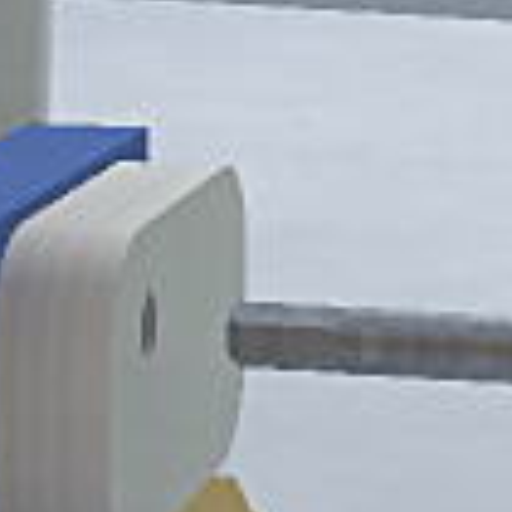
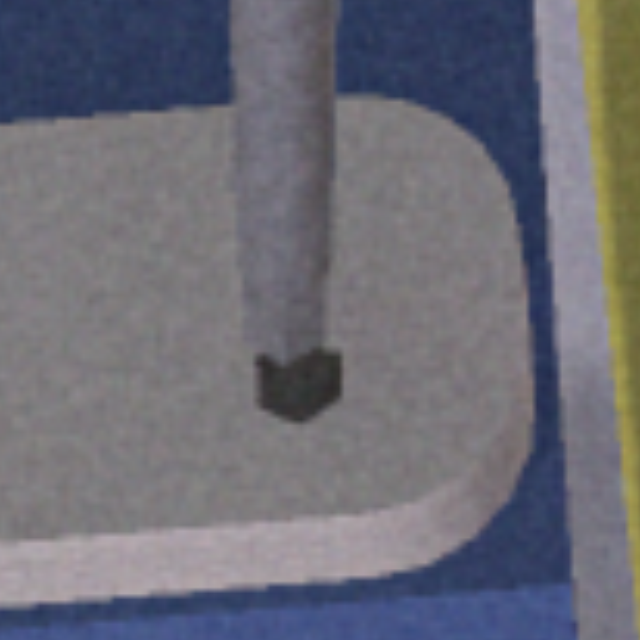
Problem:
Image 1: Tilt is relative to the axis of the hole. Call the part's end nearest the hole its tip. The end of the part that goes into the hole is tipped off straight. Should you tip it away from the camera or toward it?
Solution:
toward
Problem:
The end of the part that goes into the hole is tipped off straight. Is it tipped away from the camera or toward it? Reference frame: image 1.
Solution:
away
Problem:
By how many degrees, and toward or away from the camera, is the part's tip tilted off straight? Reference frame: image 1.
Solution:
6 degrees, away from the camera.
